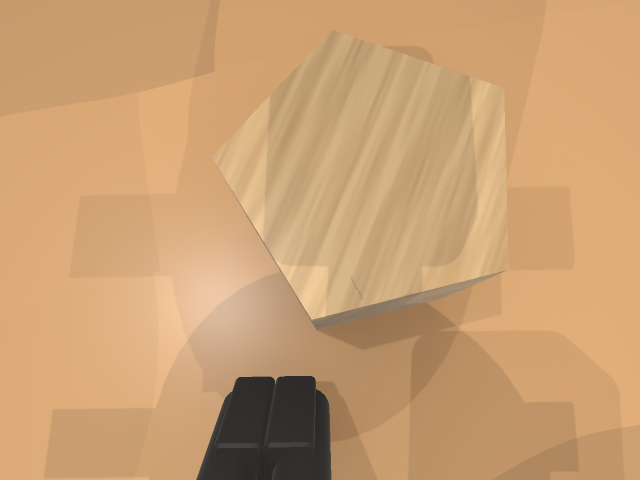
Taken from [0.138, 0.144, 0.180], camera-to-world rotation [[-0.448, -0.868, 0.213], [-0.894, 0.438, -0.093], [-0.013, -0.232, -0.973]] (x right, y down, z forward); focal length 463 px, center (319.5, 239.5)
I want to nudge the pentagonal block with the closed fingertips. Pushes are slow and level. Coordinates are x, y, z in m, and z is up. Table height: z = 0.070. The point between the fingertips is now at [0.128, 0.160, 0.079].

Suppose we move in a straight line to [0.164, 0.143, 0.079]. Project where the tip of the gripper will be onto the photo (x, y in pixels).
[278, 242]

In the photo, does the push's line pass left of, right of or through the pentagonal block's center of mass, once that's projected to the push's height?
Left of it

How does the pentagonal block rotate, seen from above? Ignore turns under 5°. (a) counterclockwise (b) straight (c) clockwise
c
